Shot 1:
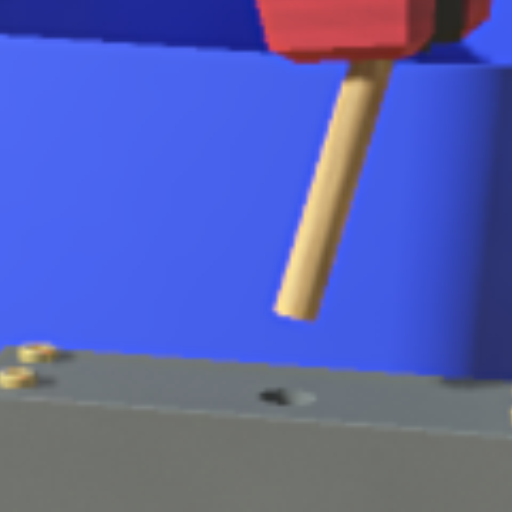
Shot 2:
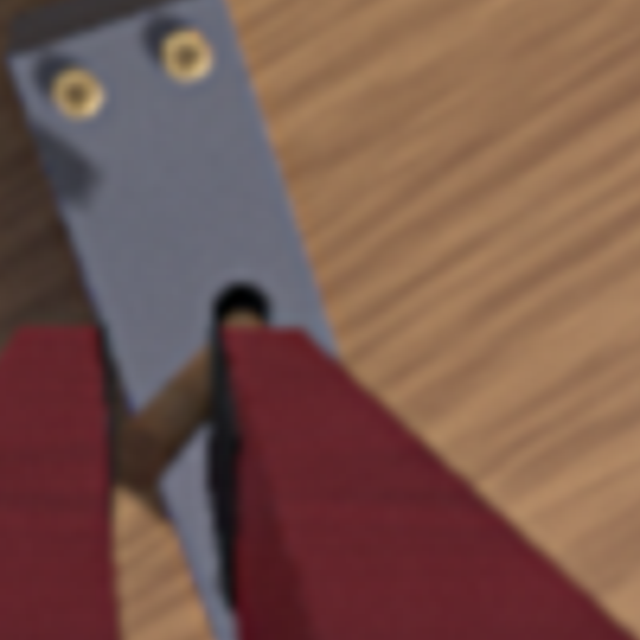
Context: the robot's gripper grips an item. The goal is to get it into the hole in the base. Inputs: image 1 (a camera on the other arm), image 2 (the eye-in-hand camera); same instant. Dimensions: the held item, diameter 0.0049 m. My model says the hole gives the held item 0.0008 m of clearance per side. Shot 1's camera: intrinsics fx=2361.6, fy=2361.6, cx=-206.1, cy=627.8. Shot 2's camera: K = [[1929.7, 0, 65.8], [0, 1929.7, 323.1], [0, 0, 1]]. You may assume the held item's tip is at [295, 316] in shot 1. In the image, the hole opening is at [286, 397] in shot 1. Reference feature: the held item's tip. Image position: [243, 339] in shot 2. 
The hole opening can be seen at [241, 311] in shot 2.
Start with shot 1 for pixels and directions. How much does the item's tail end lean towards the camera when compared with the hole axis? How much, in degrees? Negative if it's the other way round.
-10
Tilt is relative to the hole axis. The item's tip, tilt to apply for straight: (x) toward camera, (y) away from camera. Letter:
y
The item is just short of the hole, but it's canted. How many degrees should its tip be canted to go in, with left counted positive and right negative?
-13°
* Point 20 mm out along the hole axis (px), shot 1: [299, 226]
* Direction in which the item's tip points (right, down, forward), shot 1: [-0.24, 0.94, 0.24]
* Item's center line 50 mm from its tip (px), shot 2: [137, 457]
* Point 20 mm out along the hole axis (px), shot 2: [261, 373]
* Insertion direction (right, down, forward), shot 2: [-0.01, -0.30, 0.95]
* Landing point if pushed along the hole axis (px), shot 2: [234, 311]
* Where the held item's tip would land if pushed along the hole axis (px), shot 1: [289, 395]
